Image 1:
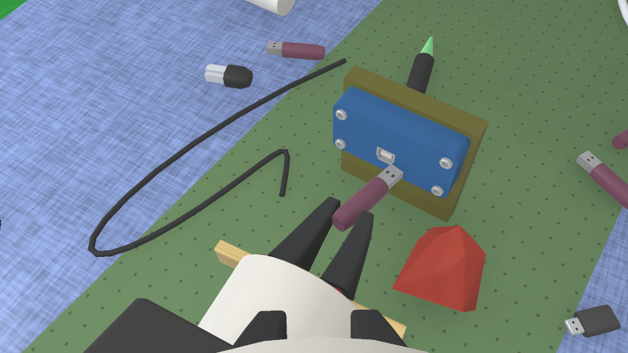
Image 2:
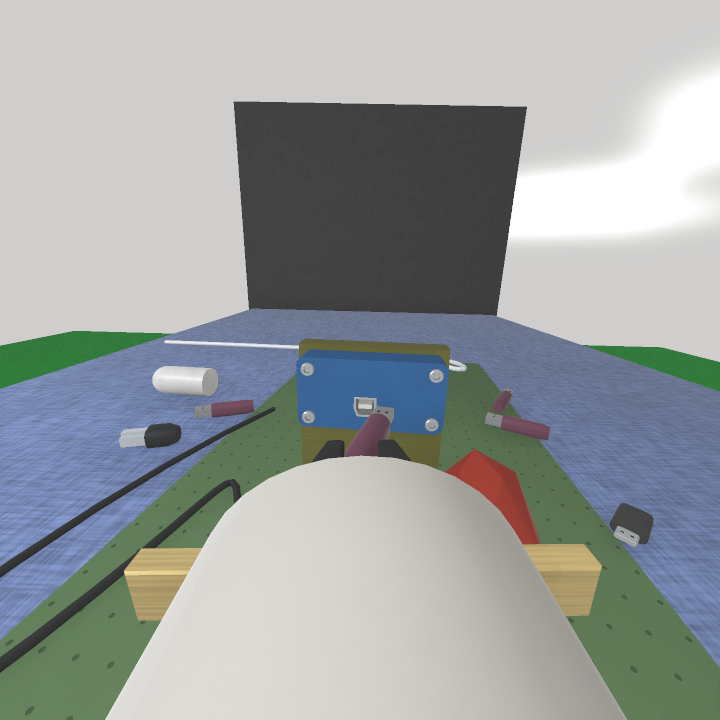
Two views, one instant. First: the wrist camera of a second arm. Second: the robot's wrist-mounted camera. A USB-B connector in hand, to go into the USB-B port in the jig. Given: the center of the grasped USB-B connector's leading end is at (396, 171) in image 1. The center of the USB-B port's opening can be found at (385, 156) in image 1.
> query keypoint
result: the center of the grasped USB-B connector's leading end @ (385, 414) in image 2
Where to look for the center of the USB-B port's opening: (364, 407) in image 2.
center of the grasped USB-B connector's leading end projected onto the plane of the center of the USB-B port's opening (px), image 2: (385, 409)
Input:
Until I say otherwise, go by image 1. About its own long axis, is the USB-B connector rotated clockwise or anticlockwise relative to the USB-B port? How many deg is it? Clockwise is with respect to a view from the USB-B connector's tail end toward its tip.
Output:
2.0° anticlockwise
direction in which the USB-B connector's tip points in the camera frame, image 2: [0.31, -0.25, 0.92]
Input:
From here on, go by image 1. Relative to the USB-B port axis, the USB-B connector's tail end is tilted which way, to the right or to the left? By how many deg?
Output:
12.4° left
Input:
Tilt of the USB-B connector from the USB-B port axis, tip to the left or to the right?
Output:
right
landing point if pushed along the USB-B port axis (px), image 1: (401, 164)
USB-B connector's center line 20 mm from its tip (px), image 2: (373, 435)
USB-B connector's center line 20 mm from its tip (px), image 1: (370, 194)
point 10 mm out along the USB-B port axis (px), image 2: (363, 416)
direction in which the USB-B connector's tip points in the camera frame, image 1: [0.72, -0.58, 0.39]
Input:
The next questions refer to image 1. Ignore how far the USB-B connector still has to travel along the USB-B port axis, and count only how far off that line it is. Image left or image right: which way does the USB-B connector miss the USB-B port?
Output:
Image right
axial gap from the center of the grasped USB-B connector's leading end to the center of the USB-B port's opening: 5.4 mm
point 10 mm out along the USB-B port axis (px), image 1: (376, 169)
